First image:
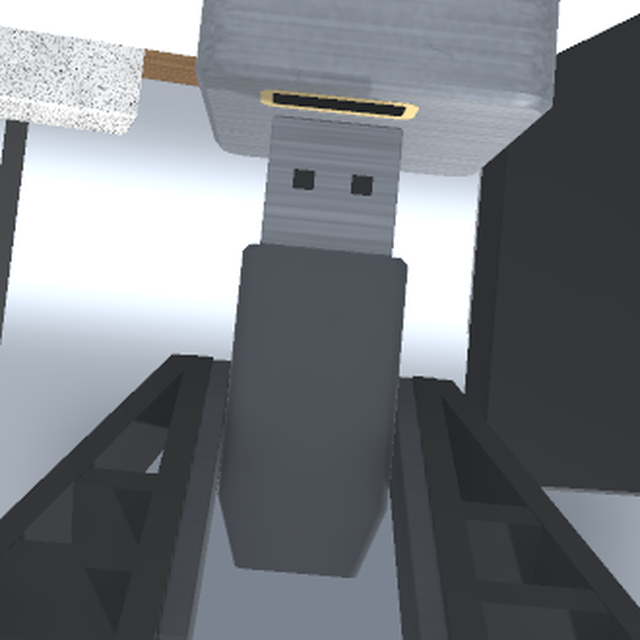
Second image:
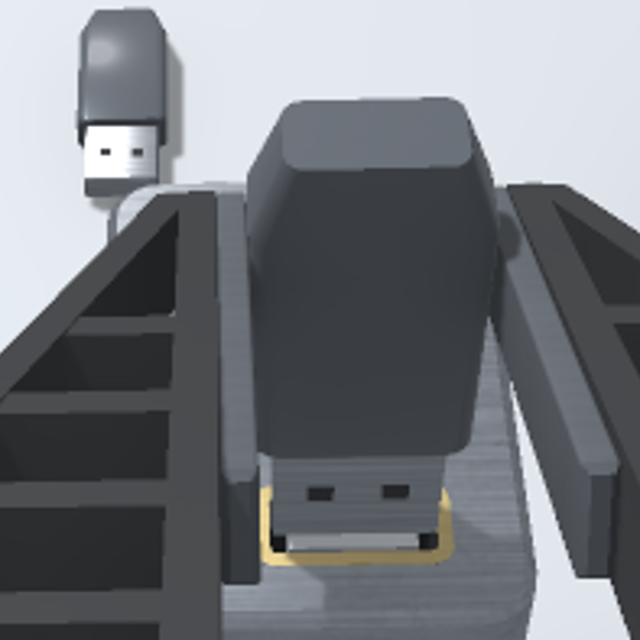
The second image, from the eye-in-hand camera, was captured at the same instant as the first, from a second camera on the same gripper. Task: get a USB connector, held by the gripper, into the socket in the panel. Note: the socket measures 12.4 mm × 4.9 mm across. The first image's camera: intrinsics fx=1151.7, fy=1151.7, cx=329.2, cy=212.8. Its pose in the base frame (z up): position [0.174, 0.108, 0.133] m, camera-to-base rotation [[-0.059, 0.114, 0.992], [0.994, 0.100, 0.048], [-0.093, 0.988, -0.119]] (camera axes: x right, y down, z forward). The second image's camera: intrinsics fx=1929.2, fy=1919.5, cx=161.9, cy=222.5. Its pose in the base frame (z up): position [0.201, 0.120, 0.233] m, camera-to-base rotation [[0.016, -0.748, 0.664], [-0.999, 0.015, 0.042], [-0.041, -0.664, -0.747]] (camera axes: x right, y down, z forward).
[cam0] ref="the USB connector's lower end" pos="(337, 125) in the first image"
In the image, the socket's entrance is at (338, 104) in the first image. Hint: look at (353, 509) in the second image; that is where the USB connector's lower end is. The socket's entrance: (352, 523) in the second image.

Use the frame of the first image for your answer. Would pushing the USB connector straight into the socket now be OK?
Yes. It's lined up and straight, so guide it straight in.
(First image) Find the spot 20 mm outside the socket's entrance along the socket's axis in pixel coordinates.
(318, 319)
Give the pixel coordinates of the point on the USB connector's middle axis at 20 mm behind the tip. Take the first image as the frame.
(317, 341)
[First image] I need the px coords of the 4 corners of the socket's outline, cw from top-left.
(272, 92), (407, 106), (401, 116), (272, 103)
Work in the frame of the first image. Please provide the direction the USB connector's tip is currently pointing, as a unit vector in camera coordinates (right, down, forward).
[0.09, -0.99, 0.12]
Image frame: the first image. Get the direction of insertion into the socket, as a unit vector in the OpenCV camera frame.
[0.09, -0.99, 0.12]
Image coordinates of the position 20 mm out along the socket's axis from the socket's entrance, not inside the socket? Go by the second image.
(362, 360)
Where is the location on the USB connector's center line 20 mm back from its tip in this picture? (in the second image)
(362, 343)
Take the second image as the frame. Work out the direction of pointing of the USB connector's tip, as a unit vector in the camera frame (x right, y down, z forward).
[0.04, 0.66, 0.75]
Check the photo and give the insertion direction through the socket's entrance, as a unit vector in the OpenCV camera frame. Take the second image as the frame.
[0.04, 0.66, 0.75]
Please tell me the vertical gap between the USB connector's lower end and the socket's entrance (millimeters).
2.0
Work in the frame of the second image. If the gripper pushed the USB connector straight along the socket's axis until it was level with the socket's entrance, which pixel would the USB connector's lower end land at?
(352, 524)
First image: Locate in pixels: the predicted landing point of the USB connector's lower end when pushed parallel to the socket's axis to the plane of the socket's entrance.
(339, 104)
